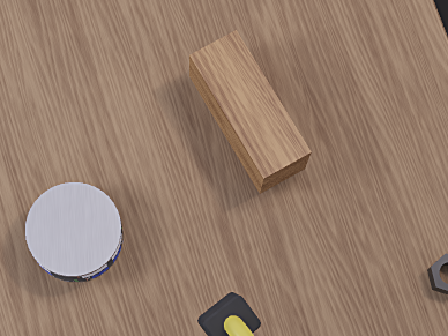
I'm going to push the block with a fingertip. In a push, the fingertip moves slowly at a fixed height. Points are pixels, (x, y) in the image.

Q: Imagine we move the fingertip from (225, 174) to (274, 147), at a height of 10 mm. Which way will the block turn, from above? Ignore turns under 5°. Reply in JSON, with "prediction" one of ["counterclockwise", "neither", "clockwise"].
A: {"prediction": "counterclockwise"}
